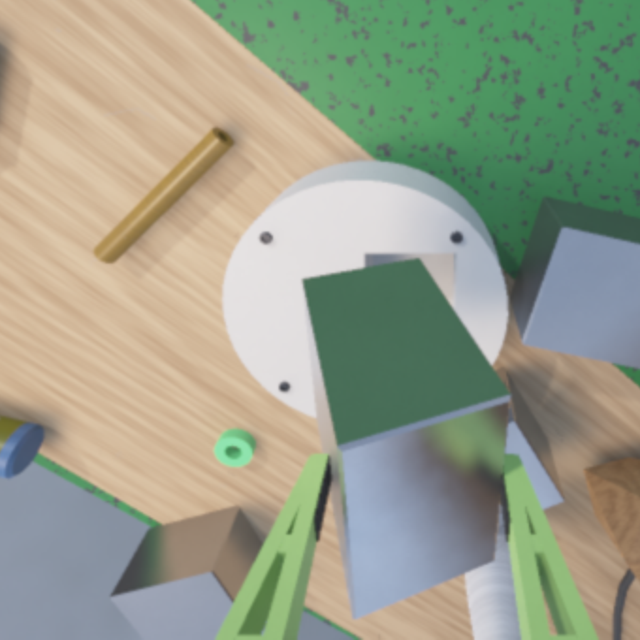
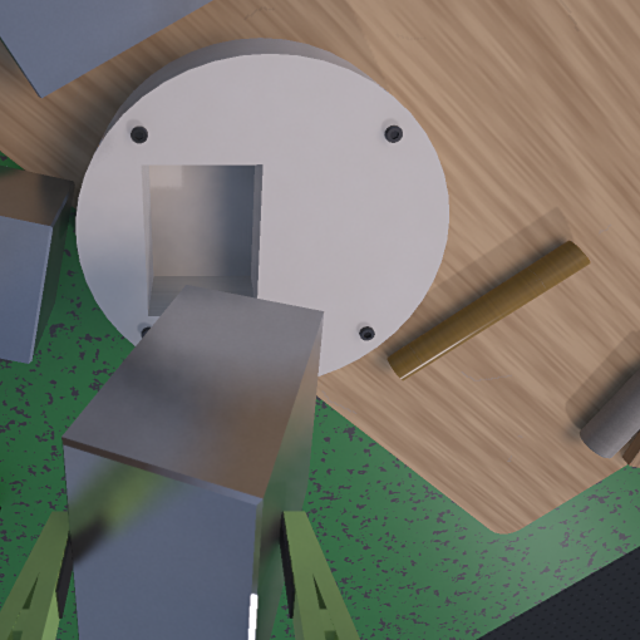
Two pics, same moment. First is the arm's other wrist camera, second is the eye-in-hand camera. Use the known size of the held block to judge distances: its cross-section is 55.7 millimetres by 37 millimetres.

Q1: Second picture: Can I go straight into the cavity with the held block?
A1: No. Tilt the held block's back end 20° right and 6° away from the camera, pivoting on its leading end. Move the held block 11.6 mm left and 20.2 mm toward the camera. Then guide it straight in.
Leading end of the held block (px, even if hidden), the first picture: (366, 338)
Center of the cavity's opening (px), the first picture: (411, 312)
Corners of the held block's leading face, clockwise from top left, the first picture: (304, 279), (416, 258), (416, 387), (318, 413)
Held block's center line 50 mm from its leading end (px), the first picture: (412, 468)
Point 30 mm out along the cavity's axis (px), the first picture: (407, 357)
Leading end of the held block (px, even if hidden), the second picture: (249, 384)
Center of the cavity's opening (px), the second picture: (202, 244)
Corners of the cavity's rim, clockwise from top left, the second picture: (141, 165), (263, 164), (256, 315), (148, 315)
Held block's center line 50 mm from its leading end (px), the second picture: (180, 535)
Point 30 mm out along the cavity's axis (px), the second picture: (202, 295)
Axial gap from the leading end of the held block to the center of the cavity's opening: 45.0 mm
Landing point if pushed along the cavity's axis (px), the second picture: (239, 293)
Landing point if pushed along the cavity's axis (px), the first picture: (380, 273)
